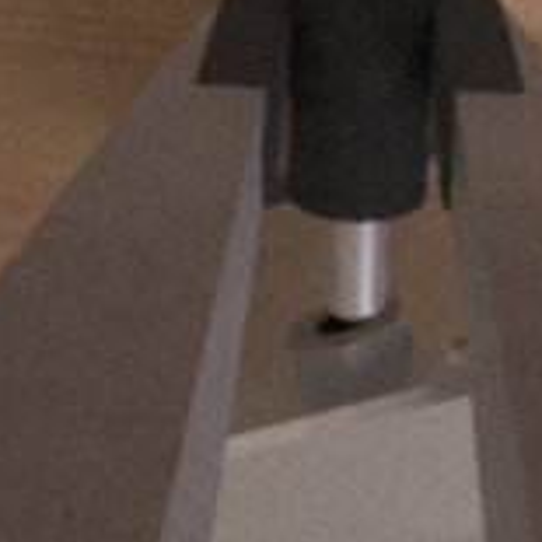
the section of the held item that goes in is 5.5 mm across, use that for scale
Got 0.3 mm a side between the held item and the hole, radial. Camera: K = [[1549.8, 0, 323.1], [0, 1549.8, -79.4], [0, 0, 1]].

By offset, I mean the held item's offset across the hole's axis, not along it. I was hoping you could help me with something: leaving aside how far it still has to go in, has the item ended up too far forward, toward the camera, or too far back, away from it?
forward
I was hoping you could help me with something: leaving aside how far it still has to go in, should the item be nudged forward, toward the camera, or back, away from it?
back
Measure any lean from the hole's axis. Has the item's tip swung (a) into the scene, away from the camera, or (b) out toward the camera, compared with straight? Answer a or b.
a
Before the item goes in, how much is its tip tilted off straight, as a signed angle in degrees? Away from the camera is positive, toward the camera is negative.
+9°
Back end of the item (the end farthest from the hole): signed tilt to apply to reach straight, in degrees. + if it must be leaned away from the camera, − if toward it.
9°
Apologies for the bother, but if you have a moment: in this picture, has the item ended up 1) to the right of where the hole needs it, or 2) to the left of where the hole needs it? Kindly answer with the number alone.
1
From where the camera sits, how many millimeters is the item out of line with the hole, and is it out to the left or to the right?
1.2 mm, to the right
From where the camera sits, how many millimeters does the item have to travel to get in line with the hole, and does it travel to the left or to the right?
1.2 mm, to the left
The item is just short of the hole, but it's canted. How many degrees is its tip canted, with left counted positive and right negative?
+17°
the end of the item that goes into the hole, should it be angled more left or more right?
right
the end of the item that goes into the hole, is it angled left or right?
left
